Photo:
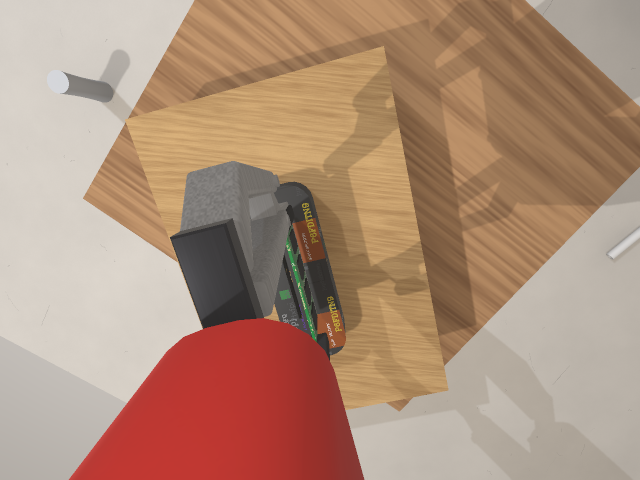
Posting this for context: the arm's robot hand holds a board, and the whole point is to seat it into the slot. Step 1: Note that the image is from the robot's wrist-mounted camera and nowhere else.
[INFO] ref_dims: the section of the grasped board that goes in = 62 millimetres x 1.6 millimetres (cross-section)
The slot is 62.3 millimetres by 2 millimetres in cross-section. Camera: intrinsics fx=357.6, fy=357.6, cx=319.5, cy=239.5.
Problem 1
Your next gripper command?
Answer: Move the board 0.76 cm left and 0.70 cm to the far side. Then slide it straight in.

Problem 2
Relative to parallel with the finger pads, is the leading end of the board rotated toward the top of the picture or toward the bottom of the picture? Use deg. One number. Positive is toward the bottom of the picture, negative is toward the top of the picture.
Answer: 0

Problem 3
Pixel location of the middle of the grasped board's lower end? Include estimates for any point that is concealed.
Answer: [302, 265]

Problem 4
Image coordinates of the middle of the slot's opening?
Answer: [287, 270]

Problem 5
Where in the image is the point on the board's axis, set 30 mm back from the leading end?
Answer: [299, 285]

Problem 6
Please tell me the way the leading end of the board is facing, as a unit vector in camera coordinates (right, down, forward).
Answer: [0.00, -0.24, 0.97]

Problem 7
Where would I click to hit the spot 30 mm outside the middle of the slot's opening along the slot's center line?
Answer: [280, 291]

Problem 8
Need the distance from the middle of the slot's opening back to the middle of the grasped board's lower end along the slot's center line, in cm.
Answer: 0.40 cm

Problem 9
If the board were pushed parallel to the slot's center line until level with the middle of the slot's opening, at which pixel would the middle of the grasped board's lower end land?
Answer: [303, 263]

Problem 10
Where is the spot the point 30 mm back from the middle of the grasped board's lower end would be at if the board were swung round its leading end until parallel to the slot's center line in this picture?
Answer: [297, 286]
